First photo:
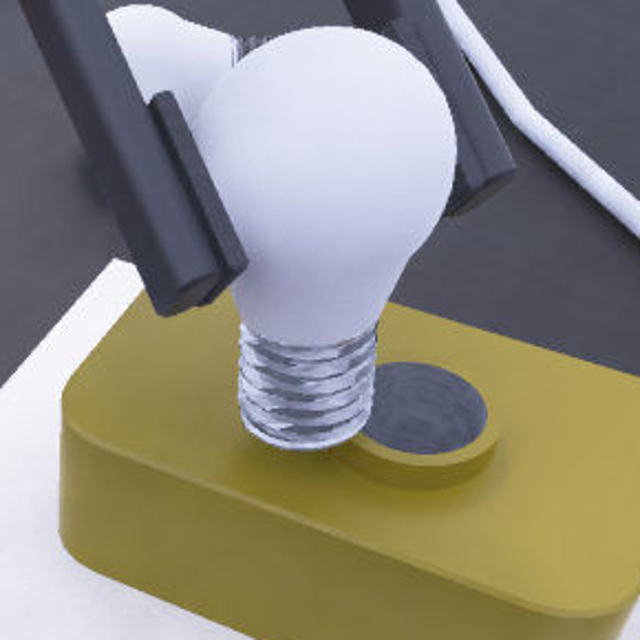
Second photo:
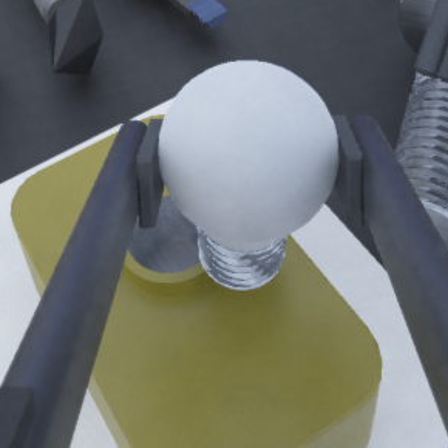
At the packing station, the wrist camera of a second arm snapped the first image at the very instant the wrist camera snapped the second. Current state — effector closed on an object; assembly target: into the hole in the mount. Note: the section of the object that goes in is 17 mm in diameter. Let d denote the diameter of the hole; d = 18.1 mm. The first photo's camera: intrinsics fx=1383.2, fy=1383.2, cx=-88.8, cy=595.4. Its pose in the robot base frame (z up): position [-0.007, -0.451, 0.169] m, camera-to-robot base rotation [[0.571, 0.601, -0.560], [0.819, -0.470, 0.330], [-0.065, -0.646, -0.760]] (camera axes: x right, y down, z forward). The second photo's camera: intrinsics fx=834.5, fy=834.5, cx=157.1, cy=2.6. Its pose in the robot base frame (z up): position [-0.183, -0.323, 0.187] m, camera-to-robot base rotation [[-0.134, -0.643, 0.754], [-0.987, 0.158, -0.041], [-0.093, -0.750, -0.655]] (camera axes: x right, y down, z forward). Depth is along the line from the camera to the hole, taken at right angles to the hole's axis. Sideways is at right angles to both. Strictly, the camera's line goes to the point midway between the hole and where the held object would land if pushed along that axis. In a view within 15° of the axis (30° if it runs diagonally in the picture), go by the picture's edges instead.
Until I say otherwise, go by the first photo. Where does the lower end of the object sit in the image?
(303, 412)
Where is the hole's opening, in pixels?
(415, 406)
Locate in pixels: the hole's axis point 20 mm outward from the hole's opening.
(450, 282)
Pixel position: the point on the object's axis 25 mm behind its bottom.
(312, 247)
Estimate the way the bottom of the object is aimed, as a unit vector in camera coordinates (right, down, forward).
[0.16, 0.69, 0.71]
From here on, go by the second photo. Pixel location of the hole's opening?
(169, 232)
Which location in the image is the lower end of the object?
(240, 251)
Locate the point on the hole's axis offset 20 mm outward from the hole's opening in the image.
(160, 171)
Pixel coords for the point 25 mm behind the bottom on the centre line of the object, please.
(245, 184)
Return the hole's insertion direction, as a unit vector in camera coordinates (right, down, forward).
[0.09, 0.75, 0.66]
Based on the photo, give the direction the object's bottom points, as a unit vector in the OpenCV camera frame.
[0.04, 0.68, 0.73]
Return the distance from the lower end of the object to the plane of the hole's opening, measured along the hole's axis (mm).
1
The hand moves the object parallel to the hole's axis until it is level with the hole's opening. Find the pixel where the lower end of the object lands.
(240, 254)
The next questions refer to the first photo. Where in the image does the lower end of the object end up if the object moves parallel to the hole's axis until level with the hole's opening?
(302, 418)
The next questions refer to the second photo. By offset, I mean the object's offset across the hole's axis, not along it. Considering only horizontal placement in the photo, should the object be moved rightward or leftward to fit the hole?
It should be moved leftward.
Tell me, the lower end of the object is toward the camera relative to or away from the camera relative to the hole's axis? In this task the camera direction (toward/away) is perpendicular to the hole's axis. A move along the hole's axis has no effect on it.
toward
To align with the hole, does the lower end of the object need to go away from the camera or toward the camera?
away
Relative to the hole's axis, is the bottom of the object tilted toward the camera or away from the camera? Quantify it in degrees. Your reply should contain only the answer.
6° away
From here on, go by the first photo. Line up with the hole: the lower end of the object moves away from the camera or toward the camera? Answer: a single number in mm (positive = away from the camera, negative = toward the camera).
6
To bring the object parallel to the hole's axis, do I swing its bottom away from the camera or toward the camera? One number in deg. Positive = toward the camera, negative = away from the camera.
-2
